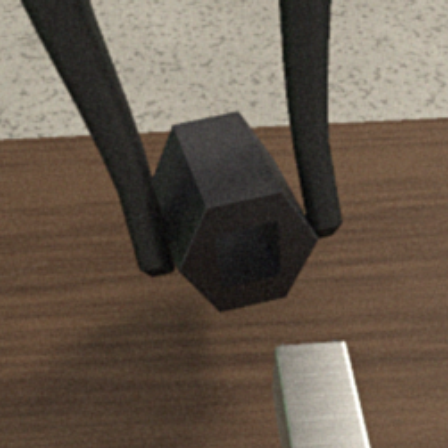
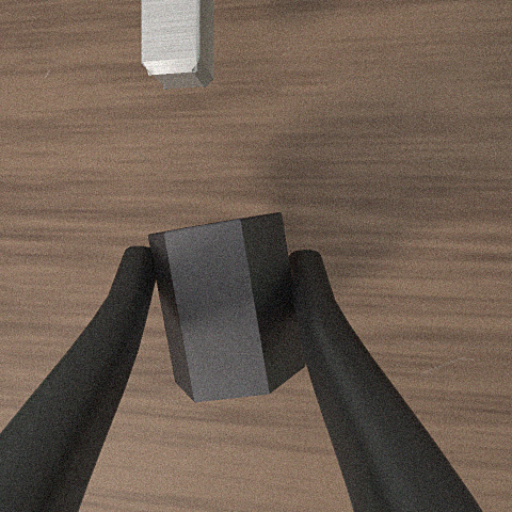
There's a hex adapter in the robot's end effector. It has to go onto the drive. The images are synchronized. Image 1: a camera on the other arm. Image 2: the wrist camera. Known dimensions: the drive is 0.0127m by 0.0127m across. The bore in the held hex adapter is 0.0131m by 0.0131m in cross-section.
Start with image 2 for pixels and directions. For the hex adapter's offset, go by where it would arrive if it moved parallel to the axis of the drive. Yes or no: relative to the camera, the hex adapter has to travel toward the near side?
No
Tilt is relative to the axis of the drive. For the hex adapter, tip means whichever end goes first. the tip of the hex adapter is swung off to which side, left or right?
left
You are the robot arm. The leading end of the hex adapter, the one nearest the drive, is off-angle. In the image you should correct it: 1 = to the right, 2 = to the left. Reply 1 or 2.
1
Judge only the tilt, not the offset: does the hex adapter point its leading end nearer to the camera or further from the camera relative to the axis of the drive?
Nearer
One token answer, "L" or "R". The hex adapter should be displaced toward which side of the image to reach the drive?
L
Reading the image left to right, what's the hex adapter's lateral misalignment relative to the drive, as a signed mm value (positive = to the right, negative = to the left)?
+7 mm
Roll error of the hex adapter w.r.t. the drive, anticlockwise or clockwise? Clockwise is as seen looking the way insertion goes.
Clockwise
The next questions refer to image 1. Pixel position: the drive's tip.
[306, 360]
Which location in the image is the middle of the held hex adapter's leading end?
[249, 255]
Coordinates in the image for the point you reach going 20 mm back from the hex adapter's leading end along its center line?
[226, 204]
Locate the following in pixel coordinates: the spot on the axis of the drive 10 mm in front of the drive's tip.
[299, 321]
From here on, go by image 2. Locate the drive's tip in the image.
[179, 80]
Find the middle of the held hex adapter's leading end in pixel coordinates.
[213, 223]
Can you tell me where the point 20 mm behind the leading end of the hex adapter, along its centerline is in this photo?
[228, 312]
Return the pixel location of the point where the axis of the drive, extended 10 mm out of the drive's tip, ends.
[179, 127]
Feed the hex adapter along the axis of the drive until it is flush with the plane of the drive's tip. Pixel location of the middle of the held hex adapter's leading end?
[213, 80]
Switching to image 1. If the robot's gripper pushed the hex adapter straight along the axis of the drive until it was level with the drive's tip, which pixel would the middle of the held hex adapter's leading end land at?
[266, 367]
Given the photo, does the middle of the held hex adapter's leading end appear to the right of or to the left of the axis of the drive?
Left
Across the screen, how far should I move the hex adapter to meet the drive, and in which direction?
7 mm to the right
